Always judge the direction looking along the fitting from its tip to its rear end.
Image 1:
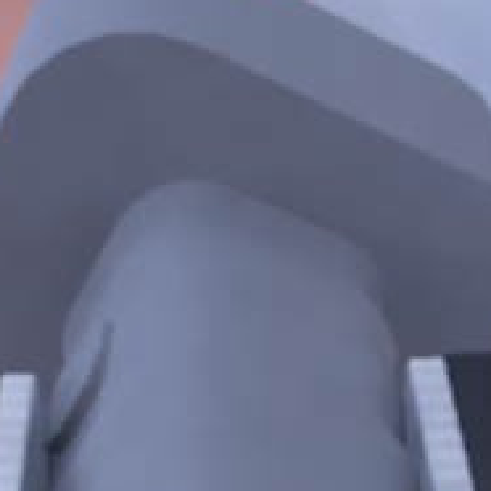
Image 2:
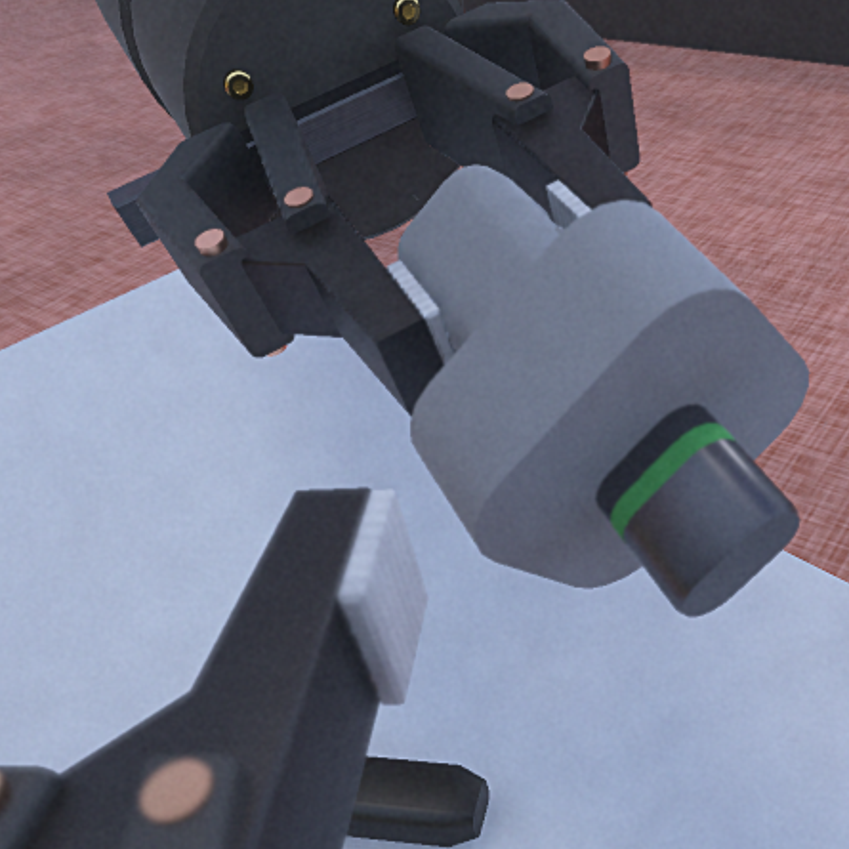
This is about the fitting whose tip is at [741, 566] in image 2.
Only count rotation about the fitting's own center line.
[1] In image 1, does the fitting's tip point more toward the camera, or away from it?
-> away
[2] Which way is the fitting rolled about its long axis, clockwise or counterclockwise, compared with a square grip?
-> counterclockwise
